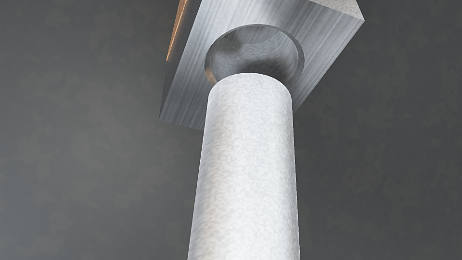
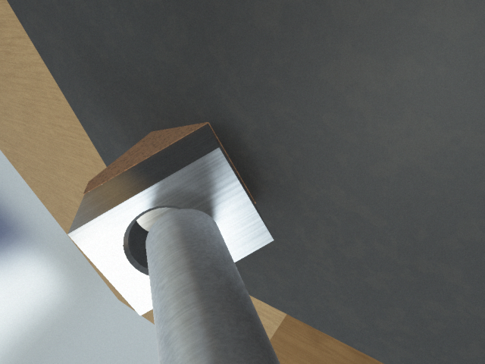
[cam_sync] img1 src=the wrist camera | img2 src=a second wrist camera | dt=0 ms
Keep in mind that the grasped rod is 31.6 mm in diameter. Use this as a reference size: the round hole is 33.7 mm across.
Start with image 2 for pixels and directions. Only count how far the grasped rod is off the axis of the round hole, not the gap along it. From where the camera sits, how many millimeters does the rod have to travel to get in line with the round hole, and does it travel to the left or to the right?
7.3 mm, to the left
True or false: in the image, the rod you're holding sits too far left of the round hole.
False
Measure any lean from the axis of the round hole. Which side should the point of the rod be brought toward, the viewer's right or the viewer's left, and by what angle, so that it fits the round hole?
The viewer's right, 5°
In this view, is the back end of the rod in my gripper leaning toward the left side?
No
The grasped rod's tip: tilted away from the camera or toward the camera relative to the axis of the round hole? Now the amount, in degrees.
toward, 1°
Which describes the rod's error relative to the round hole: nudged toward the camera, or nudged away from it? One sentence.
It's nudged toward the camera.
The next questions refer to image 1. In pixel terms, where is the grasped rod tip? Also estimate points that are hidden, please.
[249, 99]
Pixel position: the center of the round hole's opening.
[254, 66]
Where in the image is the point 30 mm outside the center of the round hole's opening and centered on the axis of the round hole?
[259, 127]
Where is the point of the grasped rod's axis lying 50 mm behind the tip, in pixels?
[245, 222]
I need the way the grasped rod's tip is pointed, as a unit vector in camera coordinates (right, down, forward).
[0.06, -0.79, 0.61]
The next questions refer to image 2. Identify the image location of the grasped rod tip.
[183, 239]
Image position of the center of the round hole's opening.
[166, 243]
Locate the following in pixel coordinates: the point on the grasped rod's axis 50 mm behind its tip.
[206, 321]
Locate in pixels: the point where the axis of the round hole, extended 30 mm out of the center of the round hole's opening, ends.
[167, 284]
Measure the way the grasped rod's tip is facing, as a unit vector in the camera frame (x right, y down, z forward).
[-0.28, -0.39, 0.88]
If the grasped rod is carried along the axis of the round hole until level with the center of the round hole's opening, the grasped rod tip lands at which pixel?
[182, 230]
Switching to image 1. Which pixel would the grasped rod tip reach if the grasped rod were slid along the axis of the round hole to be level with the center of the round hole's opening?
[248, 85]
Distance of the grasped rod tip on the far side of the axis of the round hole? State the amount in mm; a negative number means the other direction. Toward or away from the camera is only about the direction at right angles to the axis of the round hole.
9.0
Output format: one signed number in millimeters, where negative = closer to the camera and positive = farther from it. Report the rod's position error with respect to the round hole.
9.0
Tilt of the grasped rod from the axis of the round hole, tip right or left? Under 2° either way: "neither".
right
